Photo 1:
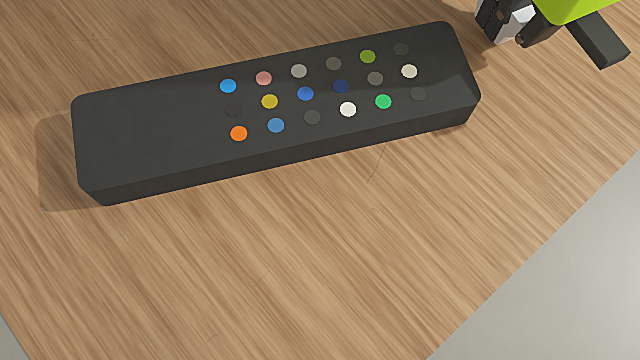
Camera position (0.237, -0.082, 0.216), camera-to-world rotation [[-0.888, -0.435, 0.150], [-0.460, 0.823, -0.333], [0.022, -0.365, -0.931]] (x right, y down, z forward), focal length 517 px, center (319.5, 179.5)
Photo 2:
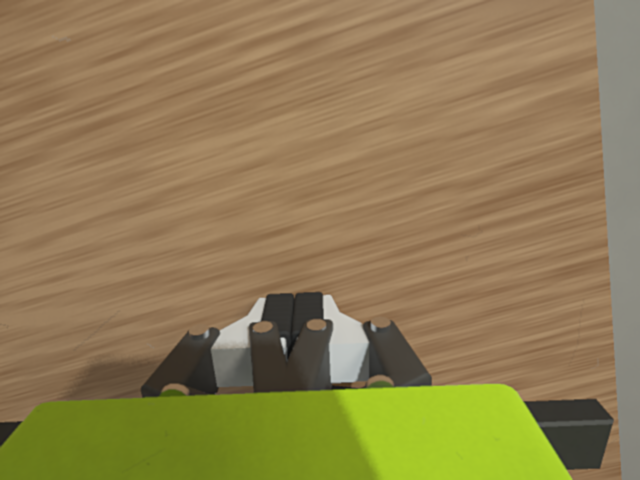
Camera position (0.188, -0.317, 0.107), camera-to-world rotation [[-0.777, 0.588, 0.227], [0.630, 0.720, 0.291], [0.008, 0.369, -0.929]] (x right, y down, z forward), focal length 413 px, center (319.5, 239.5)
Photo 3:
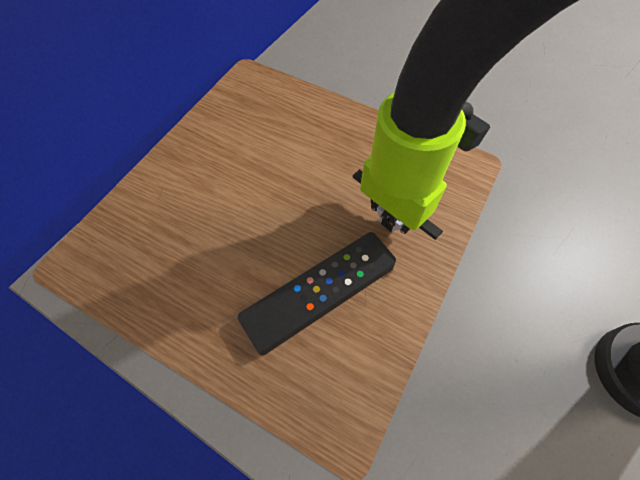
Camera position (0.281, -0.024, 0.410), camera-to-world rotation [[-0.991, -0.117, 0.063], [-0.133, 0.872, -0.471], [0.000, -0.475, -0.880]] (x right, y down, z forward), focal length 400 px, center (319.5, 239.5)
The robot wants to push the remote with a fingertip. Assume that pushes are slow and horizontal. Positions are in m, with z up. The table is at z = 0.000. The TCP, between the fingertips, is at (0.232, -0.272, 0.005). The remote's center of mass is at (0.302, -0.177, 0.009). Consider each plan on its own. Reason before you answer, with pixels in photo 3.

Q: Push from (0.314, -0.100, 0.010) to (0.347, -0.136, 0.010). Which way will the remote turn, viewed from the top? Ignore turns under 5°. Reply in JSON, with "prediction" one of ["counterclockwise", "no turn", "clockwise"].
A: Center of mass: (319, 290)
Path: (296, 362) to (271, 322)
Looking along the push, its line passes 0.061 m left of the center of mass.
Pushing on the left turns it clockwise.
Answer: {"prediction": "clockwise"}

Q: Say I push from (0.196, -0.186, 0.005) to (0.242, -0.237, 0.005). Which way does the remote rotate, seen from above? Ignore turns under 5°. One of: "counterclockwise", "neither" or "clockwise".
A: Center of mass: (319, 290)
Path: (419, 297) to (378, 249)
Looking along the push, its line passes 0.084 m right of the center of mass.
Pushing on the right turns it counterclockwise.
Answer: counterclockwise

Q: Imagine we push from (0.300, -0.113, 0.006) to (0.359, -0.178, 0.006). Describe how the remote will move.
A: Center of mass: (319, 290)
Path: (312, 351) to (267, 284)
Looking along the push, its line passes 0.042 m left of the center of mass.
Pushing on the left turns it clockwise.
Answer: It slides, and turns clockwise by about 45° (seen from above).

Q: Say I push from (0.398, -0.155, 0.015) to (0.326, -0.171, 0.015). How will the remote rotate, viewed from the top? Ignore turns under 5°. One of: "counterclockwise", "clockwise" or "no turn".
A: Center of mass: (319, 290)
Path: (225, 297) to (295, 291)
Looking along the push, its line passes 0.001 m right of the center of mass.
The fingertip meets that side 61° from head-on, so it slides along it, and the force ends up right of the center of mass.
That turns it counterclockwise.
Answer: counterclockwise

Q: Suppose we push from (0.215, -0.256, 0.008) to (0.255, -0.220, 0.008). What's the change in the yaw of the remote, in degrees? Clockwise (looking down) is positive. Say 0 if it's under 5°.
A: Center of mass: (319, 290)
Path: (404, 236) to (366, 260)
The line of the push goes through the center of mass.
That leaves almost no lever to turn it.
Answer: 0
